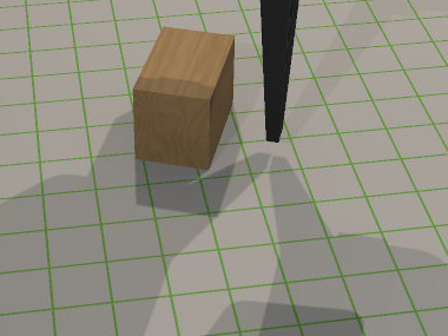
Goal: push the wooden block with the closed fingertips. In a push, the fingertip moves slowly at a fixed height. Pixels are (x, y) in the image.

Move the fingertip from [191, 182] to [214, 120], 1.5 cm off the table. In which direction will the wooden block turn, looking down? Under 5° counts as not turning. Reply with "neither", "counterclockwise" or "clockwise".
counterclockwise
